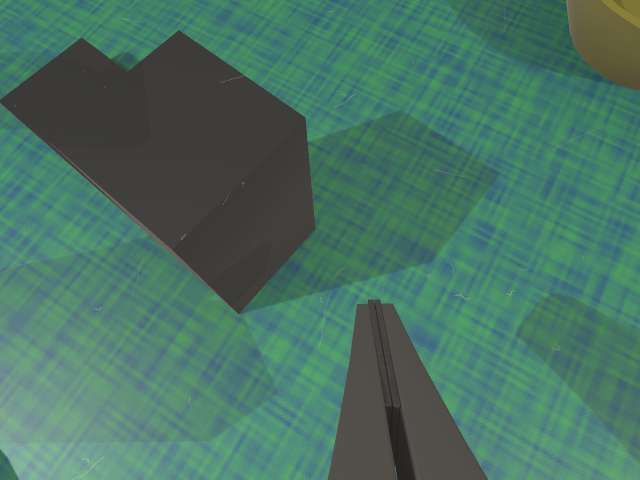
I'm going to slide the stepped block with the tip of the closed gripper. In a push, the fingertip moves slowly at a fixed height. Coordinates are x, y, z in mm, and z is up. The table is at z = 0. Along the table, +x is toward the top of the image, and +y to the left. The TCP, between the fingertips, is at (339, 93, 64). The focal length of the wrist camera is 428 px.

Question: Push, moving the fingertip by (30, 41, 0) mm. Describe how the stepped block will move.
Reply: It slides along with almost no turn.

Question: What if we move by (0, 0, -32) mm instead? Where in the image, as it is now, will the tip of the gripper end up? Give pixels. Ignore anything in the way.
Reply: (363, 344)

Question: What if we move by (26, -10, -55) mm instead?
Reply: (381, 280)

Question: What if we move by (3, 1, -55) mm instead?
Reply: (354, 344)

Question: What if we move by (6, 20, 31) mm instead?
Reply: (266, 261)
